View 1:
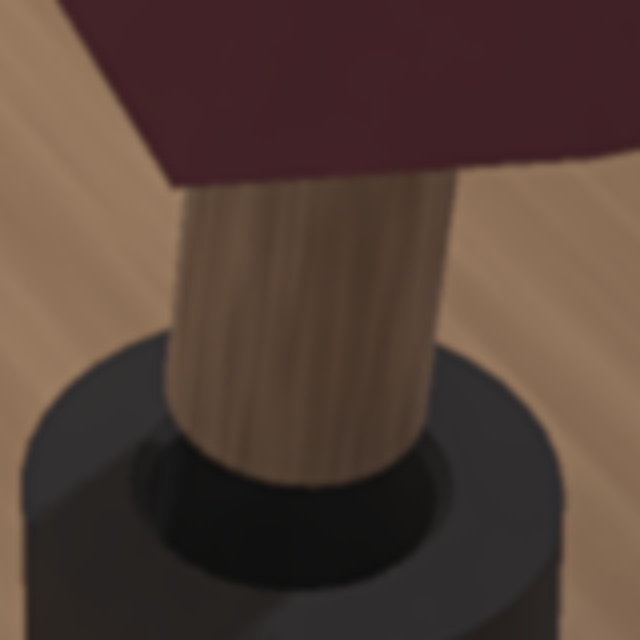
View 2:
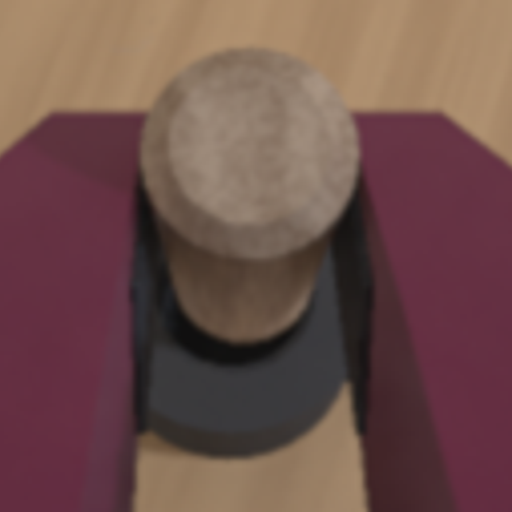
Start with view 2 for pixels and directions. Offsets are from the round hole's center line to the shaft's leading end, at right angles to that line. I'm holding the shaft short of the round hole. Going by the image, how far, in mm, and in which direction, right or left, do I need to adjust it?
1.3 mm, left
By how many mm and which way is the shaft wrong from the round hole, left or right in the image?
1.3 mm right
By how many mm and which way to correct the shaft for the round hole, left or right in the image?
1.3 mm left
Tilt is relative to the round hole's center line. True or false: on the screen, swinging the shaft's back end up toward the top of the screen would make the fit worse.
False
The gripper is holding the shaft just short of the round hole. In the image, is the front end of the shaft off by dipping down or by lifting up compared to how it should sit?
up
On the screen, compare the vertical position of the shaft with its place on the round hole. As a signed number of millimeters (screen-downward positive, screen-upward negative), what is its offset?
-1.0 mm
